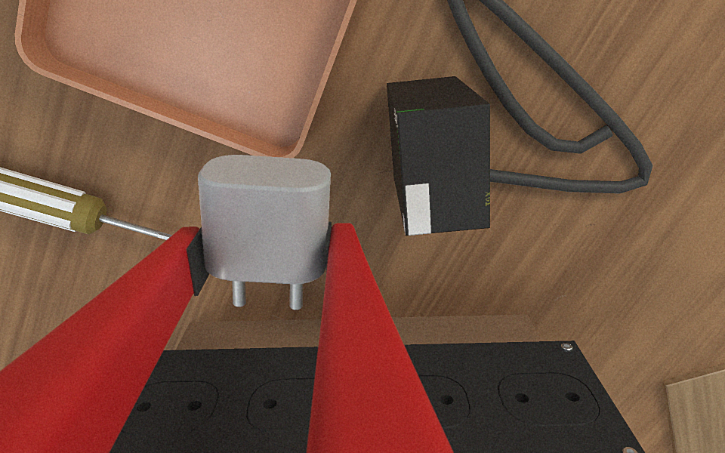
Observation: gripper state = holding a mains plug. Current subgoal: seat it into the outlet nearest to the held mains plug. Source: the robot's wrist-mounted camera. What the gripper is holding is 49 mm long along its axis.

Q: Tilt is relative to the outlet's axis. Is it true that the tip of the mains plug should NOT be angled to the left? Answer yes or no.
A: yes
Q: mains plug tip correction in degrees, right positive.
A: 5
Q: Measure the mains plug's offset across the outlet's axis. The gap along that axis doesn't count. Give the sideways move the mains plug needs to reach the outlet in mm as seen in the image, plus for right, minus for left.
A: +6 mm
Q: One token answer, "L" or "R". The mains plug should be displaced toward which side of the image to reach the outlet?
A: R
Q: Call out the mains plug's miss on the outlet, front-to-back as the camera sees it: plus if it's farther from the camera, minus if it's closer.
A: -1 mm
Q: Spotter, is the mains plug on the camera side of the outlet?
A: Yes
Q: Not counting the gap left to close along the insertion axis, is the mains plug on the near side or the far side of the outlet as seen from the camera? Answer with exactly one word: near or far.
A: near
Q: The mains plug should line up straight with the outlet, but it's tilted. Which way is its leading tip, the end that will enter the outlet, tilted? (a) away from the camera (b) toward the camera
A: a
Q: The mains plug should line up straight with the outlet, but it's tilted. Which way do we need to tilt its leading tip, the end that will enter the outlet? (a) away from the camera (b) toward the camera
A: b
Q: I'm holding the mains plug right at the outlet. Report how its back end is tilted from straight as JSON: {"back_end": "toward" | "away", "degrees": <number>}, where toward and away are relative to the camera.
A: {"back_end": "toward", "degrees": 5}
